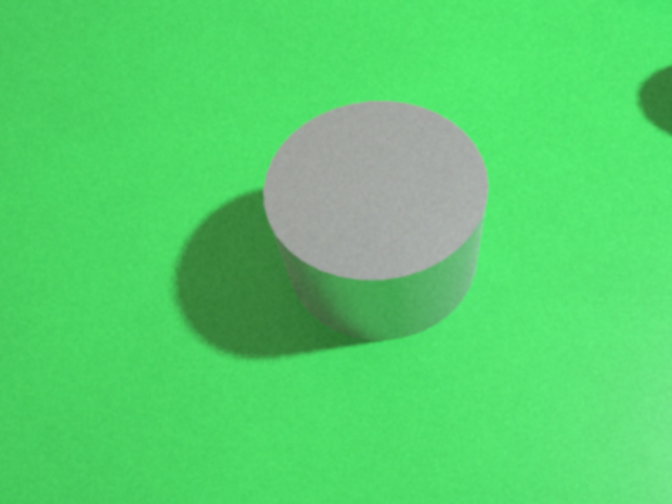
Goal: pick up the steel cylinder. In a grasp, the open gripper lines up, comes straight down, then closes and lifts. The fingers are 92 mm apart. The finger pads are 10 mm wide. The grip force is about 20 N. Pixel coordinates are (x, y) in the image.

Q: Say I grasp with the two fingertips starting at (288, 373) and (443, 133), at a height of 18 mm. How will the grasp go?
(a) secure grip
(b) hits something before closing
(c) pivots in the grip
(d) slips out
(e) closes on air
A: a
